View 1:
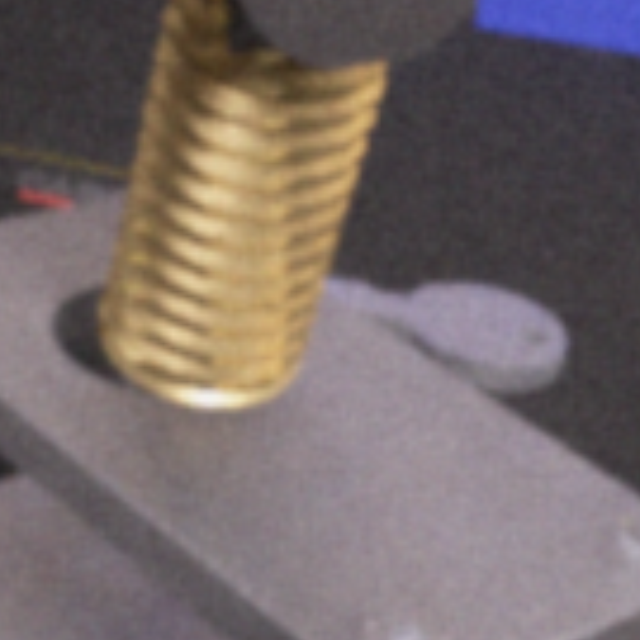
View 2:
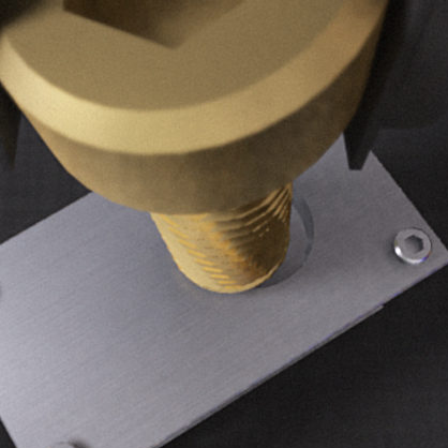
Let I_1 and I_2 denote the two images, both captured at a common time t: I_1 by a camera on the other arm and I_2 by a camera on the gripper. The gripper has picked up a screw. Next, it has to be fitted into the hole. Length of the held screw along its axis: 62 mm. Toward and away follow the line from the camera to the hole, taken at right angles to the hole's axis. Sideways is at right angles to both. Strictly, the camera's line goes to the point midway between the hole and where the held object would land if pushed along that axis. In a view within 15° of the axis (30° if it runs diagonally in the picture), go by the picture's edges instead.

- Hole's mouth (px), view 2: [251, 228]
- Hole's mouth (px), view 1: [162, 338]
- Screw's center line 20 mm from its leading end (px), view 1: [242, 173]
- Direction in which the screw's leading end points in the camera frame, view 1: [-0.18, 0.79, 0.58]
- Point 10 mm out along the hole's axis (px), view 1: [178, 246]
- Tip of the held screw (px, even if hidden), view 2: [229, 238]
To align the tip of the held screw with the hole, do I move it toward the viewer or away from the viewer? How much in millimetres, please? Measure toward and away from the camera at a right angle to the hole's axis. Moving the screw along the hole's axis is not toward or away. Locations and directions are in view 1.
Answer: Away, 3.2 mm
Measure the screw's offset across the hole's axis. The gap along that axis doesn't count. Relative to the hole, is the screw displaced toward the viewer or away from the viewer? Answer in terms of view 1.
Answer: Toward the viewer
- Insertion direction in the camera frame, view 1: [-0.15, 0.89, 0.43]
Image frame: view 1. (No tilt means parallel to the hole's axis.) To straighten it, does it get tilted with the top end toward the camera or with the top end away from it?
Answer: Top away
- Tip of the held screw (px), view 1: [199, 342]
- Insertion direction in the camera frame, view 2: [0.02, 0.22, 0.98]
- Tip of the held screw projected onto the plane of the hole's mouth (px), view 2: [227, 242]
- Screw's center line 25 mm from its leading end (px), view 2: [215, 171]
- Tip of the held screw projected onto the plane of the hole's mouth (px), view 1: [195, 362]
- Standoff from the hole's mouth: 2.1 mm
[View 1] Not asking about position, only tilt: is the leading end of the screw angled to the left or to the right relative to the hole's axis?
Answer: Left
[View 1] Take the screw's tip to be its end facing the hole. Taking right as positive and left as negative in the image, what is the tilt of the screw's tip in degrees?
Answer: -3°
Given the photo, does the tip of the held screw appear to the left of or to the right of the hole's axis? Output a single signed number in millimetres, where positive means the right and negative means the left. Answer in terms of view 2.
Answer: -2.9
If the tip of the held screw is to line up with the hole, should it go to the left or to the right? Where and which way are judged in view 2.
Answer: Right
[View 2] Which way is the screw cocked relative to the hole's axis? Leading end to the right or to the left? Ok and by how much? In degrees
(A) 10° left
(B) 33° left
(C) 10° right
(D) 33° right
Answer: C
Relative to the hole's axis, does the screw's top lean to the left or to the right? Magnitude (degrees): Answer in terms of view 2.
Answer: Left, 10°
